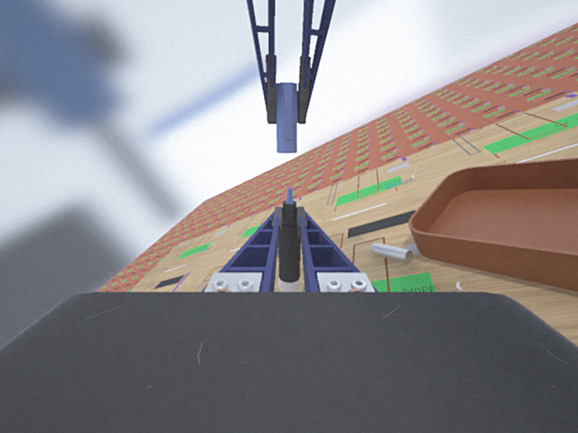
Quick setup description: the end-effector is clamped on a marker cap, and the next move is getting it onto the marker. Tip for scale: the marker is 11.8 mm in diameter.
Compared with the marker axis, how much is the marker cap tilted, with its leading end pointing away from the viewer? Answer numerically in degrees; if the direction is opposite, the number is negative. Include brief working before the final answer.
If it were straight, the marker cap would be seen about 81° from end-on
It's seen about 85° from end-on
Its tail end leans 85 - 81 = 4° away from the viewer, so its leading end points toward the viewer
So: -4
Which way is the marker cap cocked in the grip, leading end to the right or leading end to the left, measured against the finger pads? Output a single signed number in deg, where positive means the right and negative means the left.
0
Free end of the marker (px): (289, 188)
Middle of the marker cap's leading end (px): (287, 152)
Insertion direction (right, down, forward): [0.00, 0.92, 0.39]
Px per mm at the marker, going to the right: 1.4
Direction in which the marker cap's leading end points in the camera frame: [0.01, 0.94, 0.34]
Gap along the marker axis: 25.8 mm
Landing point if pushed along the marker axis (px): (287, 188)
